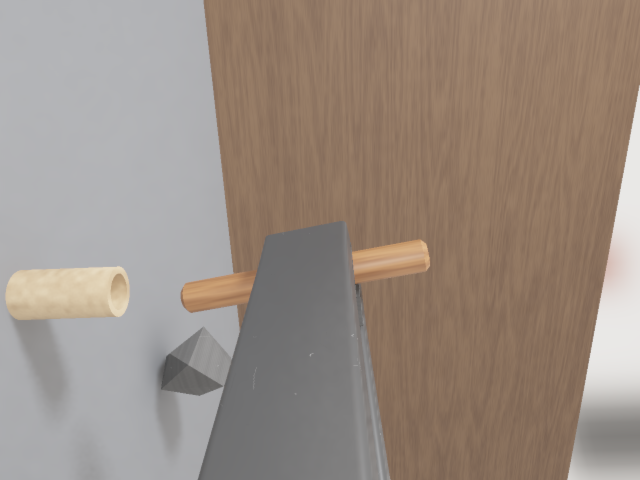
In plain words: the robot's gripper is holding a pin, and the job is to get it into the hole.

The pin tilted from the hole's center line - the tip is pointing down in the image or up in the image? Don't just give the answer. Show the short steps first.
Tip at [185, 298]
50 mm back along its center line: [348, 268]
If it were straight, that would be at [351, 292]
The difference has a component of 23.6 px up in the image
At about 3.42 px/mm, that's 23.6 / 3.42 = 6.9 mm
Its rear end leans asin(6.9 / 50) = 8° that way, so its tip points down in the image
Answer: down

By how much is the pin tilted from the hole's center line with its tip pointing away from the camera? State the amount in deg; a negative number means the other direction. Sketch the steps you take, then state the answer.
If it were straight, the pin would be seen about 73° from end-on
It's seen about 66° from end-on
Its rear end leans 73 - 66 = 7° closer to the camera, so its tip points farther from the camera
Answer: 7

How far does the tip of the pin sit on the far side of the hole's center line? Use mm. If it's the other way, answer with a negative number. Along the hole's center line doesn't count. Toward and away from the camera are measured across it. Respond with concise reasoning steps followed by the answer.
Tip at [185, 298], hole at [119, 291]
Gap along the axis ≈ 18.4 mm
Pushed straight in, it lands at [124, 300]
Its miss has a component of 5.6 px farther from the camera
Scale that way ≈ 1.48 px/mm
Offset = 5.6 / 1.48 = 3.8 mm
Answer: 3.8
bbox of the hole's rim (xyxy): [110, 273, 126, 309]
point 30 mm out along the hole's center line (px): [220, 288]
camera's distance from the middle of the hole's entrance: 15.0 cm
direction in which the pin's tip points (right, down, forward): [-0.97, 0.19, 0.13]
